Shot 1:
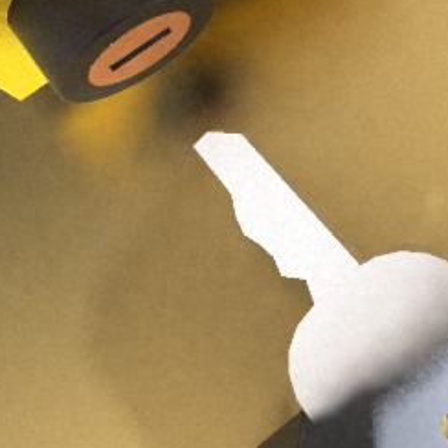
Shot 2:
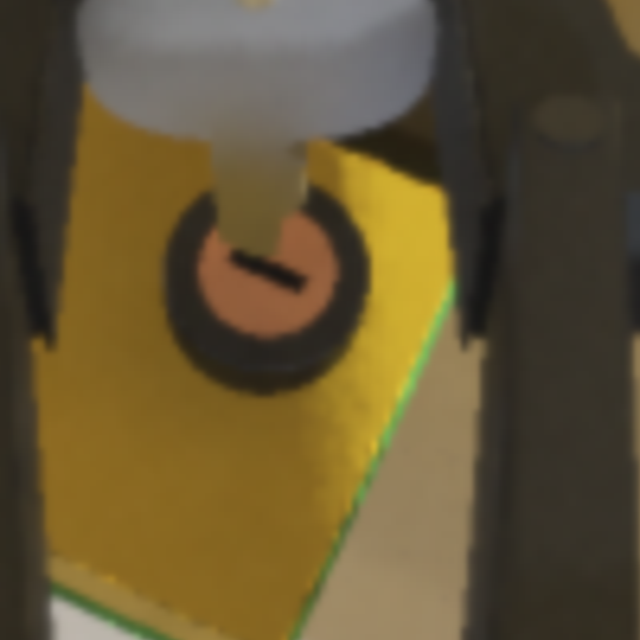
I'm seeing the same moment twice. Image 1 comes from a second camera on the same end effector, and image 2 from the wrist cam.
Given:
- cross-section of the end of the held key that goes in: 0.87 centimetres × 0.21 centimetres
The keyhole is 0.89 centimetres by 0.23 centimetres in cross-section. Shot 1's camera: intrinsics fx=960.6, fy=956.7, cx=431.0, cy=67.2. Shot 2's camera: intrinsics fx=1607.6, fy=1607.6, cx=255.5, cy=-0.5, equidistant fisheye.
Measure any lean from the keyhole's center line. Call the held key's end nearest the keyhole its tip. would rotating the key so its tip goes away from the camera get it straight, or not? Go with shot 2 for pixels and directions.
yes
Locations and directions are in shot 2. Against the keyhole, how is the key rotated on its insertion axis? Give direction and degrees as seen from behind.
Anticlockwise 24.9°
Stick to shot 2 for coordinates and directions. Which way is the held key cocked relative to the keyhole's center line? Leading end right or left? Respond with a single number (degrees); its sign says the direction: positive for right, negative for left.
3.4
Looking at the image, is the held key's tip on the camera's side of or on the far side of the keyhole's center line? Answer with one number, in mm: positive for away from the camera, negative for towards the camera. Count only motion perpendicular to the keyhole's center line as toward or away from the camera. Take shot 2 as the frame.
-2.0
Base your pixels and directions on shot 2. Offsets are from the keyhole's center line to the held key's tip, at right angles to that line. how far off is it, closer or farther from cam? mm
closer, 2.0 mm
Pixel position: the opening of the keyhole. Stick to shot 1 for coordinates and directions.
[140, 49]
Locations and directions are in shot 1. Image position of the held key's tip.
[203, 137]
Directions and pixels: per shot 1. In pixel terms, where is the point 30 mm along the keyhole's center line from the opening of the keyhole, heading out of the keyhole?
[280, 239]
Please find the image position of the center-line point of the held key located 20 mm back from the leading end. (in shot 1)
[314, 259]
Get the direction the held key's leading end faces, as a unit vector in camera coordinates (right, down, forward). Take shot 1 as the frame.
[-0.68, -0.74, 0.05]
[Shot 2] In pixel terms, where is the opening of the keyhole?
[267, 269]
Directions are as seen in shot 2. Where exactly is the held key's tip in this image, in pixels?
[264, 244]
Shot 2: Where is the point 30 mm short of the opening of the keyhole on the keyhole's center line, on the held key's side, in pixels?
[278, 171]
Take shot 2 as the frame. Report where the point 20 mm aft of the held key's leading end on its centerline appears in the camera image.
[261, 147]
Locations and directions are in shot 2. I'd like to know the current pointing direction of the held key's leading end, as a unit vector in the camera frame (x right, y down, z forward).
[0.02, 0.56, 0.83]
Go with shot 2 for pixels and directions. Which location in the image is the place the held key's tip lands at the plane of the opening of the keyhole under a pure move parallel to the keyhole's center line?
[260, 287]
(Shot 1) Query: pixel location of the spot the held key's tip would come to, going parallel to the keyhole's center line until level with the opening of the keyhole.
[136, 45]
